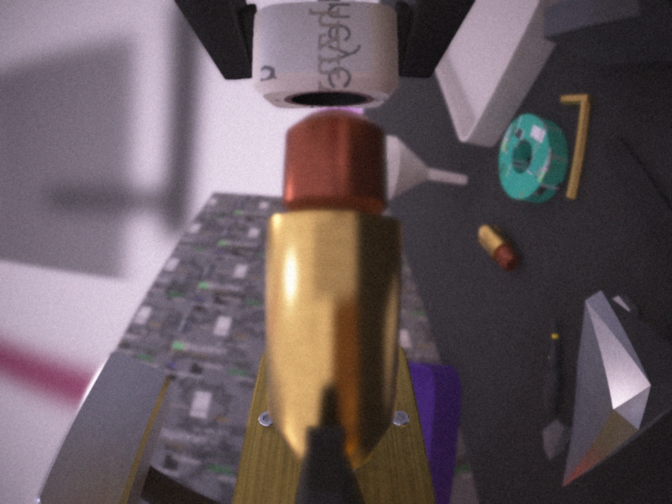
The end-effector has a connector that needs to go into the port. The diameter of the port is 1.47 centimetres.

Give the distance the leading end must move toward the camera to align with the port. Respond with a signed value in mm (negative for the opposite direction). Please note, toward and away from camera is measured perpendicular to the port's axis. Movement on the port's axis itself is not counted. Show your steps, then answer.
Leading end at [336, 124], port at [329, 99]
Gap along the axis ≈ 6.8 mm
Pushed straight in, it lands at [336, 78]
Its miss has a component of 20.3 px toward the camera
Scale that way ≈ 1.19 px/mm
Offset = 20.3 / 1.19 = 17.1 mm
Answer: -17.1
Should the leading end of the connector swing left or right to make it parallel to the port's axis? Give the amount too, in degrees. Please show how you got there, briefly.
Leading end at [336, 124]
30 mm back along its center line: [332, 344]
If it were straight, that would be at [336, 320]
The difference has a component of 3.9 px left
At about 6.84 px/mm, that's 3.9 / 6.84 = 0.6 mm
Its tail end leans asin(0.6 / 30) = 1° that way, so its leading end points right
Answer: Left, 1°
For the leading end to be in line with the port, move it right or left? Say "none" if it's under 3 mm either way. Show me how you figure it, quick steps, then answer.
Leading end at [336, 124], port at [329, 99]
Gap along the axis ≈ 6.8 mm
Pushed straight in, it lands at [336, 78]
Its miss has a component of 6.9 px right
Scale that way ≈ 6.05 px/mm
Offset = 6.9 / 6.05 = 1.1 mm
Answer: none
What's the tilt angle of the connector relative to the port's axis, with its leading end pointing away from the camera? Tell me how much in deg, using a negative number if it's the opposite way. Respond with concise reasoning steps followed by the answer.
If it were straight, the connector would be seen about 84° from end-on
It's seen about 65° from end-on
Its tail end leans 84 - 65 = 19° toward the camera, so its leading end points away from the camera
Answer: +19
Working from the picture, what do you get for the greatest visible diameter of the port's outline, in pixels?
77 px
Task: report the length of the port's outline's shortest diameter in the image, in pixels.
13 px
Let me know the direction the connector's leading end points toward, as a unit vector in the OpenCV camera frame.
[0.02, -1.00, 0.05]
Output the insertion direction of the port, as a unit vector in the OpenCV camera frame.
[0.00, -0.96, -0.28]
